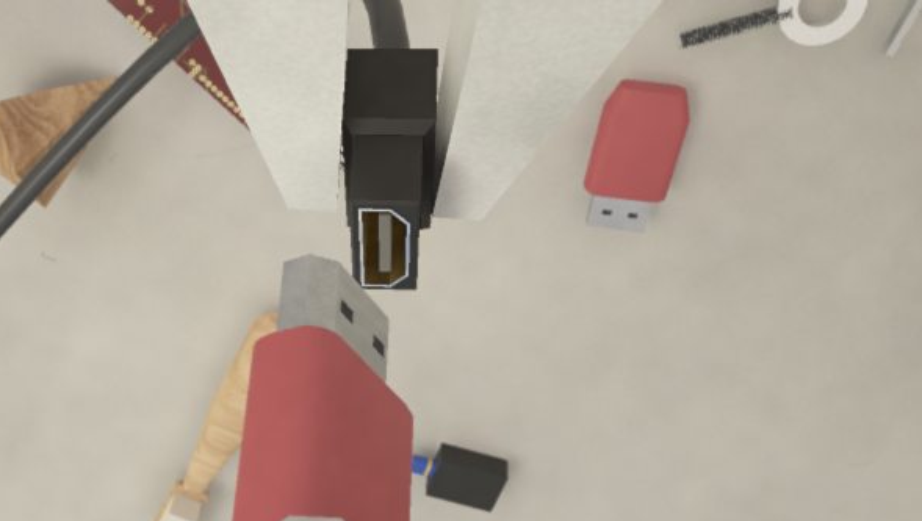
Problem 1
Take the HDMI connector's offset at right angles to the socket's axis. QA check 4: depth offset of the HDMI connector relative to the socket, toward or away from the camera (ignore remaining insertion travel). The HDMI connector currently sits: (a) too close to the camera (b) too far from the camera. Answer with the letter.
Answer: a
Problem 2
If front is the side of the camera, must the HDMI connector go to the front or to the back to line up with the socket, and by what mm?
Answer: To the back, 22.6 mm.
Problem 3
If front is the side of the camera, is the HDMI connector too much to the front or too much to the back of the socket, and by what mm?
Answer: Too much to the front, 22.6 mm.
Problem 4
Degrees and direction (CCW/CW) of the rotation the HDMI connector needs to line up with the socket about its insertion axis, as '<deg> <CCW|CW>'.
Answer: 26 CW
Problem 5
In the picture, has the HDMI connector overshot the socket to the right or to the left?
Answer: It has overshot to the left.
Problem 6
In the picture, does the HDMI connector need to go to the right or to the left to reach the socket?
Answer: It needs to go to the right.
